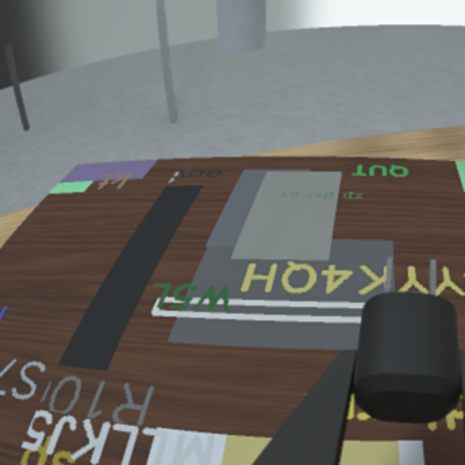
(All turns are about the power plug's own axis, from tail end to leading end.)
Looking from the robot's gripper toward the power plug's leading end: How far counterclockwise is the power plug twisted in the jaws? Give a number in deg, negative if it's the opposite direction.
-5

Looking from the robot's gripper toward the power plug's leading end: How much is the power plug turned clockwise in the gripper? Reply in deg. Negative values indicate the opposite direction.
5

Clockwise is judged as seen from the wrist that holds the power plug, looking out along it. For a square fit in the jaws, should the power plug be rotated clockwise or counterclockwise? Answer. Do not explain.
counterclockwise
